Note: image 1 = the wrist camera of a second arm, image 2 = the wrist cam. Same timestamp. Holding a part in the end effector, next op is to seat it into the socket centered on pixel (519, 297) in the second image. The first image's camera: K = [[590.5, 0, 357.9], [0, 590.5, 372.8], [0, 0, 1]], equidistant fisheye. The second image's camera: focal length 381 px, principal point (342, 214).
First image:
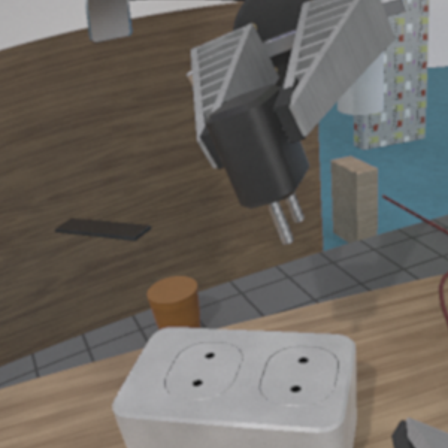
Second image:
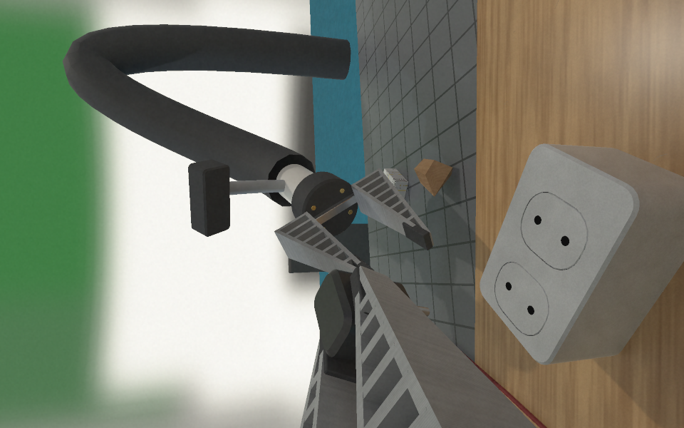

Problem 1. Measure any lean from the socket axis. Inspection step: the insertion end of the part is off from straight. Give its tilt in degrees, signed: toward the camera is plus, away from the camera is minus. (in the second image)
-13°

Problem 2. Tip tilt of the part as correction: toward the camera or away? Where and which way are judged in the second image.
As correction, the tip should be tilted 13° toward the camera.

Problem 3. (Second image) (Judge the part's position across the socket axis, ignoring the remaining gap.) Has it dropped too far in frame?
Yes

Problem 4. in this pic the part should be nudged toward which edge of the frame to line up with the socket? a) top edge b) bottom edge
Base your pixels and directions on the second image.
a

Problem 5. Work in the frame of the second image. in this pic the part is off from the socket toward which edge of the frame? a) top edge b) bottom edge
b

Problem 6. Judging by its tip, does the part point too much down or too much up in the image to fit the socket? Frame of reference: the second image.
down

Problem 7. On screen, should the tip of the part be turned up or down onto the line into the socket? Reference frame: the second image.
up

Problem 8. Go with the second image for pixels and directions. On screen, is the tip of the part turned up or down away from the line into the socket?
down

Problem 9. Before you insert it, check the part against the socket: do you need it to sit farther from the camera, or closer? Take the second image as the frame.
Farther

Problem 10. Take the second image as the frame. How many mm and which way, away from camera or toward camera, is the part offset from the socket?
12.1 mm toward the camera.

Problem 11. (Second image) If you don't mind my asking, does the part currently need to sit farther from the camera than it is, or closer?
farther
